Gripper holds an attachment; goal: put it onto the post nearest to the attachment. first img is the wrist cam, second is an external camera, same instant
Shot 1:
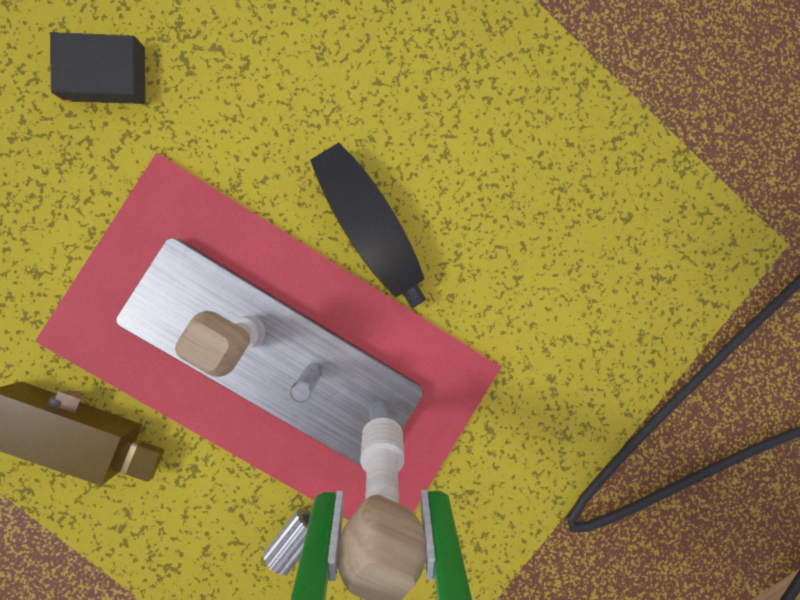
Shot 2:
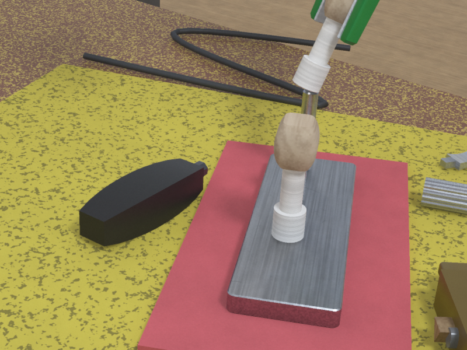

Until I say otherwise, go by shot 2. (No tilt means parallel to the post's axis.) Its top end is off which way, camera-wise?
Away from the camera.
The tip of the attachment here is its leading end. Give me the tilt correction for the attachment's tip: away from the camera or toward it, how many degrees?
Away from the camera, 8°
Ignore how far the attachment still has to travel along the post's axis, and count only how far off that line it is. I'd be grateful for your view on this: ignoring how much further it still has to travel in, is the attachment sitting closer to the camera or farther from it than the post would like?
closer
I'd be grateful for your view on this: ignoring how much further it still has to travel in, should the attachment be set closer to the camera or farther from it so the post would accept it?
farther
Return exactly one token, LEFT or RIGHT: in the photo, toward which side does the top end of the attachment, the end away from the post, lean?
RIGHT
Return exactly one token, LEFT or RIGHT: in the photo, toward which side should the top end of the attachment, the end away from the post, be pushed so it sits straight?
LEFT
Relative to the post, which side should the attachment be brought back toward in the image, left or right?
Right
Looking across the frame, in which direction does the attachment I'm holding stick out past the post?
To the left.
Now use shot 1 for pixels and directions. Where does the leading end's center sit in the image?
(382, 433)
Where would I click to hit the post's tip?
(381, 440)
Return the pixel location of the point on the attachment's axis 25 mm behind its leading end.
(382, 489)
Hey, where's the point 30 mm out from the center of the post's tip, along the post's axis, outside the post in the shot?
(386, 476)
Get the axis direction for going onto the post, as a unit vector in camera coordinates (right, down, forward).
[-0.08, -0.02, 1.00]
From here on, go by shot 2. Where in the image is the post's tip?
(311, 90)
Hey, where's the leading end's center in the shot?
(305, 86)
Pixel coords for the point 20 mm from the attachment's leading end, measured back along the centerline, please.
(323, 47)
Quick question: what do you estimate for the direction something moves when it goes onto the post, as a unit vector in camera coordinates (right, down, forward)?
[-0.06, 0.89, 0.45]
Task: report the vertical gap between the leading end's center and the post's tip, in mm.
2
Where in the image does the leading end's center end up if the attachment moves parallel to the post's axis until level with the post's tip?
(305, 90)
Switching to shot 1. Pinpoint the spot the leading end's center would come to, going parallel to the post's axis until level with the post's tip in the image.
(382, 431)
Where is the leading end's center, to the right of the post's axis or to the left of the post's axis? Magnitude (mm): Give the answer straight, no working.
0 mm
